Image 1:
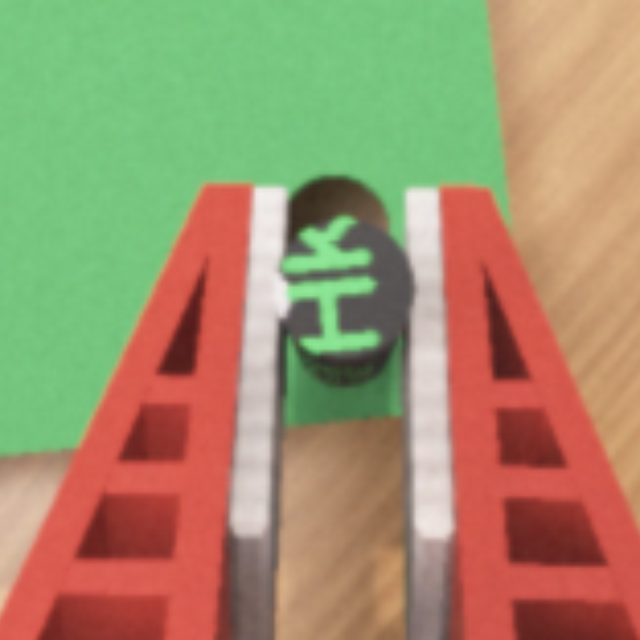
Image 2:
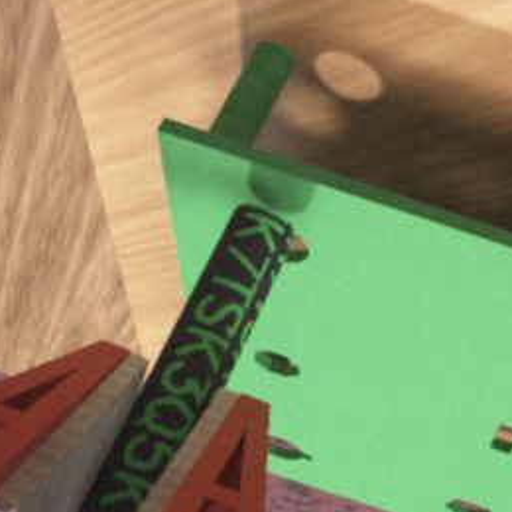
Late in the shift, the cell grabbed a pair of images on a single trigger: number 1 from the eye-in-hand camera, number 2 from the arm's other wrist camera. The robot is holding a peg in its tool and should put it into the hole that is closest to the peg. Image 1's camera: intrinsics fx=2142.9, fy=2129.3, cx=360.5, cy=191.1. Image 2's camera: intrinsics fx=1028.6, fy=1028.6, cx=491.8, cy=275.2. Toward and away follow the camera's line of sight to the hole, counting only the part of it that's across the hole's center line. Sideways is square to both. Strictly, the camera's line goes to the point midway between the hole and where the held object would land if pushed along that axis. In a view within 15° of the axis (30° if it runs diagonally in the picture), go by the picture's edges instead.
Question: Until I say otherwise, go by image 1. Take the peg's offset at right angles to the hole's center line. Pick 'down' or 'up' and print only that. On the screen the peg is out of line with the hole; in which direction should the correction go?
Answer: up
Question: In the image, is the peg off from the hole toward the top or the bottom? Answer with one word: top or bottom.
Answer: bottom
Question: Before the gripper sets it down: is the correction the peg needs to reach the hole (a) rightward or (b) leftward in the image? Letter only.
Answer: b
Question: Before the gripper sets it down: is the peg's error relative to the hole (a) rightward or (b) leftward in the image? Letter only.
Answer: a
